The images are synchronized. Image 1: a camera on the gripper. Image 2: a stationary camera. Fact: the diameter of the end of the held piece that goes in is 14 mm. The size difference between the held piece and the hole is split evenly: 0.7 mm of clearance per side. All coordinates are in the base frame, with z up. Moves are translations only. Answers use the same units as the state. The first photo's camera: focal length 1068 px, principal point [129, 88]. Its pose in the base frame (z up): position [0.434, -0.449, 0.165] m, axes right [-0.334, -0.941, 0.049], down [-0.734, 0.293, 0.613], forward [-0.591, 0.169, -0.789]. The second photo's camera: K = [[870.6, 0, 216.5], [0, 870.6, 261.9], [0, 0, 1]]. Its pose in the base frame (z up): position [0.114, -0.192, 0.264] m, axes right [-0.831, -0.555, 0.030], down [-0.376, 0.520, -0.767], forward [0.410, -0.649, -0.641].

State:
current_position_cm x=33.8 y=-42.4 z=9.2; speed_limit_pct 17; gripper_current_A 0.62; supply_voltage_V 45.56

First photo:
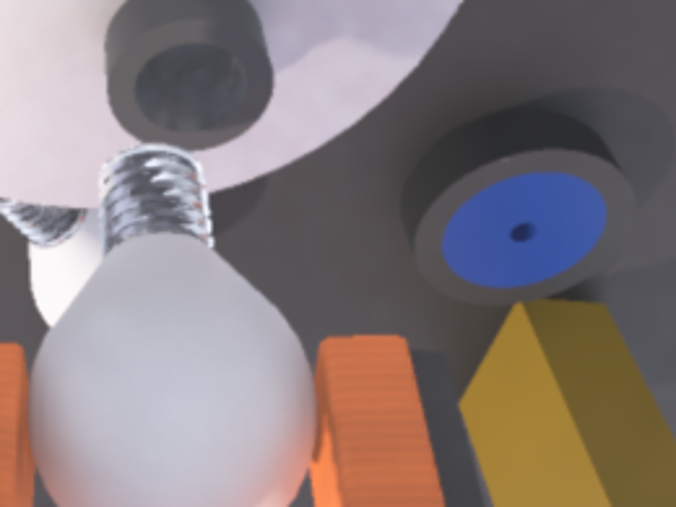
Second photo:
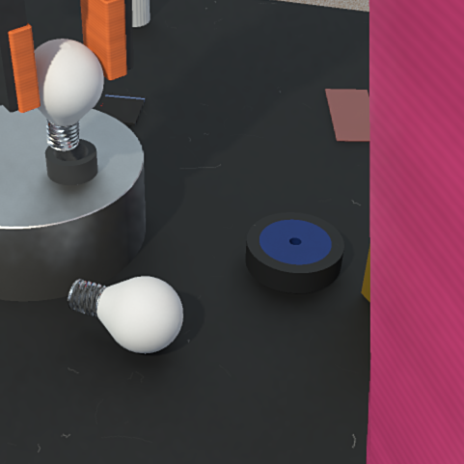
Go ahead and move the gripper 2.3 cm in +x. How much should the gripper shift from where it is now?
x=2.3 y=0.0 z=0.0

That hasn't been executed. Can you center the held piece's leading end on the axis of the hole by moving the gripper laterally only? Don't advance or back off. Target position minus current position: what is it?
x=0.3 y=-0.8 z=0.0
